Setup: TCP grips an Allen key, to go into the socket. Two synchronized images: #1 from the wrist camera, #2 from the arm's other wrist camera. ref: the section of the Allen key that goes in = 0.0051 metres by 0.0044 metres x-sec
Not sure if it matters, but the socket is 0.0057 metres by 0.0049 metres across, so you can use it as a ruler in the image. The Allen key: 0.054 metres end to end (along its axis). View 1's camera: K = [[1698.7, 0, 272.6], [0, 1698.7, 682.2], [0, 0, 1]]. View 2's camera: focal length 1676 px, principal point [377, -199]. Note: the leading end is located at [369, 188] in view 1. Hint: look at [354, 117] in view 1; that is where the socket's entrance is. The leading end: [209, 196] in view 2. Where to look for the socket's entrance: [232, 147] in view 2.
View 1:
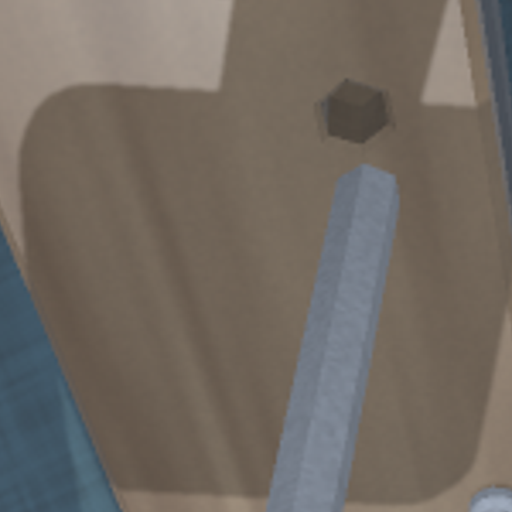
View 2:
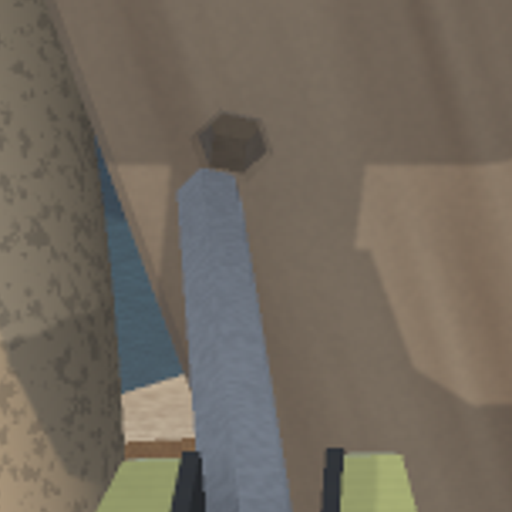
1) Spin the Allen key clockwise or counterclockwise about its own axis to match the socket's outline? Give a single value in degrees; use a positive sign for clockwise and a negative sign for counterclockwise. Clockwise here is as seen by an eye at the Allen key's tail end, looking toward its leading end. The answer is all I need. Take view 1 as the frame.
-3
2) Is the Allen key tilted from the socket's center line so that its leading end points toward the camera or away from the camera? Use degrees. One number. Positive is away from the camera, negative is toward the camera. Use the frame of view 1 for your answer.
-6
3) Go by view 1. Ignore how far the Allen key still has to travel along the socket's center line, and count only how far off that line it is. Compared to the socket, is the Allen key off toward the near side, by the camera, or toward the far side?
Toward the far side, 0.6 mm.
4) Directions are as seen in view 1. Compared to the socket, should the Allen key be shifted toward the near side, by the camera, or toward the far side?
Toward the near side, 0.6 mm.
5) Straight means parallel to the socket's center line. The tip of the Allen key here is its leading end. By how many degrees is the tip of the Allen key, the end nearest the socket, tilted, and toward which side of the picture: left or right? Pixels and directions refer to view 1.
8° to the right
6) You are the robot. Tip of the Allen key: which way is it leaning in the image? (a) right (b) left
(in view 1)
a
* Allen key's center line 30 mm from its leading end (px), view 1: [309, 488]
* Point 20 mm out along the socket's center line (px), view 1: [354, 273]
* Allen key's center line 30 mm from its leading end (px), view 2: [234, 407]
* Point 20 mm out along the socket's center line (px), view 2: [213, 288]
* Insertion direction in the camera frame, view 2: [-0.02, -0.29, 0.96]
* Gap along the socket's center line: 8.6 mm
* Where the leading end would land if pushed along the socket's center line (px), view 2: [217, 141]
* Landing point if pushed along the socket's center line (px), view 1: [368, 124]
